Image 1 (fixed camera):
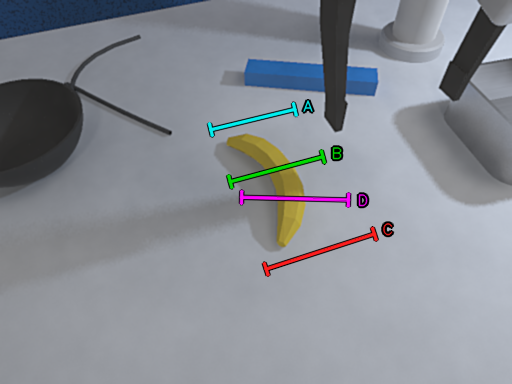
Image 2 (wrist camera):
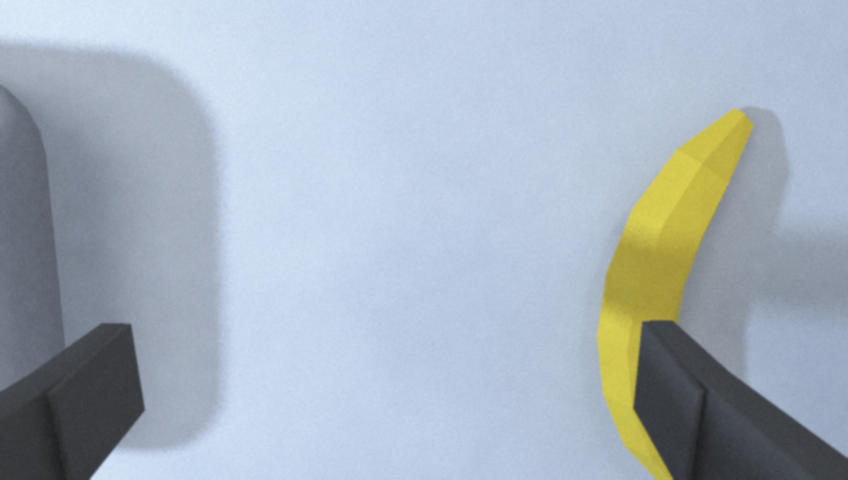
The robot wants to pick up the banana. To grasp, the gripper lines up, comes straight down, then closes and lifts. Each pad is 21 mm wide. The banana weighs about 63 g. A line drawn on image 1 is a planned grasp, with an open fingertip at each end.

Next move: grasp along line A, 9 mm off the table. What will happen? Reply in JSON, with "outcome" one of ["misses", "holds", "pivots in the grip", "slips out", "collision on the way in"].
{"outcome": "misses"}
